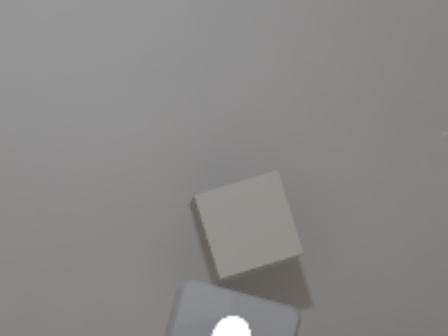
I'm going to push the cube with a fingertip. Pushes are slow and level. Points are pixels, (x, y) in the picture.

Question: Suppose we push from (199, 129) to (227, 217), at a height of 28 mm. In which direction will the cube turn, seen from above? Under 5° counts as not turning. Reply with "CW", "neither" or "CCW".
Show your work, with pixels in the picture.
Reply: In the picture, it goes mostly down.
The center of mass is at (245, 228).
The push's line passes left of the center of mass.
Pushing down, left of the center of mass, turns it counterclockwise.
Answer: CCW
